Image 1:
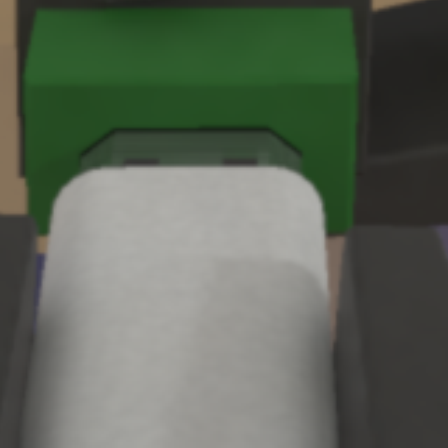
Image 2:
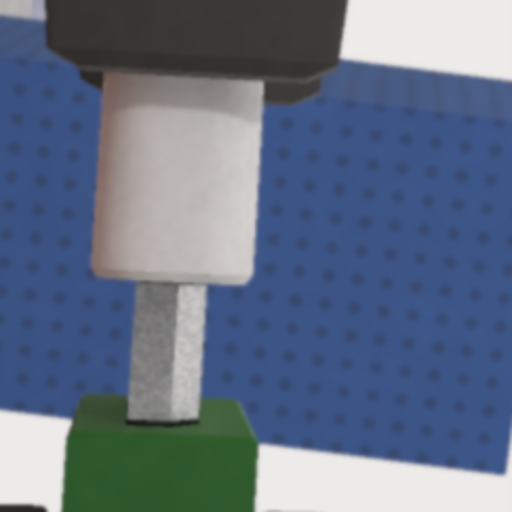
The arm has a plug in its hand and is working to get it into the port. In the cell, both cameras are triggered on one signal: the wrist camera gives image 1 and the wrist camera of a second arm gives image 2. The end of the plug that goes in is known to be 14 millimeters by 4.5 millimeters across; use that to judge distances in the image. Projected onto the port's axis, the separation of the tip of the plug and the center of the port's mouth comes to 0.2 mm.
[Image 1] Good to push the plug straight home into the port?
Yes. It's lined up and straight, so push it straight in.
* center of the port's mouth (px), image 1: (191, 159)
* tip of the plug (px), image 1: (191, 160)
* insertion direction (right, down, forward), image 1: [-0.09, -0.32, 0.94]
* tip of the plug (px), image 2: (162, 410)
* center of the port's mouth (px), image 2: (162, 413)
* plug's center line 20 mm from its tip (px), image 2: (180, 115)
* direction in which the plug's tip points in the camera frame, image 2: [-0.05, 1.00, -0.08]
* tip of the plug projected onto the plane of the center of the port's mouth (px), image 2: (162, 413)
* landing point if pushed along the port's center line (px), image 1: (191, 159)
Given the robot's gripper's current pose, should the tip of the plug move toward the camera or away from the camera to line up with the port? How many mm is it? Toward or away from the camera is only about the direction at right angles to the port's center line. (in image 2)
0.0 mm
